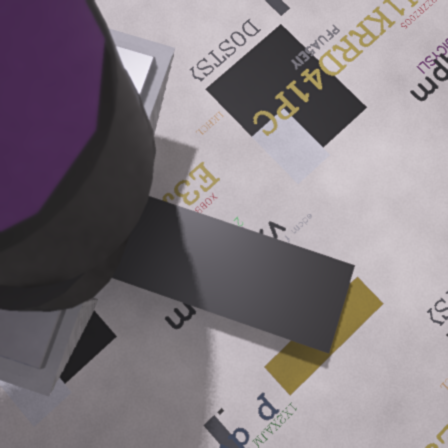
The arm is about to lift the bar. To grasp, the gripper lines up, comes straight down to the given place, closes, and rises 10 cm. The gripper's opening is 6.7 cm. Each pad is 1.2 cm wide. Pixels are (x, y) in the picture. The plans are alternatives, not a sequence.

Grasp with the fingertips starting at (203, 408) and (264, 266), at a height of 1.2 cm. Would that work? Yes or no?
No

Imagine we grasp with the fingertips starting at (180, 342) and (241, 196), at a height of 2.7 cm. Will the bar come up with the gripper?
No.

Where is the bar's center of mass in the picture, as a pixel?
(208, 265)

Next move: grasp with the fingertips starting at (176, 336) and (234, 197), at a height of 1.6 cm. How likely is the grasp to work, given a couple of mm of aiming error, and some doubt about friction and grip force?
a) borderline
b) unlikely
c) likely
c

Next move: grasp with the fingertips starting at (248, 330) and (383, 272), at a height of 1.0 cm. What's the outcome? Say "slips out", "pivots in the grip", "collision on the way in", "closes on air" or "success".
collision on the way in

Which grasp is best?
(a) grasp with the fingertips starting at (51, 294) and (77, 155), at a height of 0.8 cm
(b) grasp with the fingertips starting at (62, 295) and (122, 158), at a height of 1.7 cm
(b)

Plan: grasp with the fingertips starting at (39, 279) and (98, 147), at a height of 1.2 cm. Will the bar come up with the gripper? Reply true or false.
false
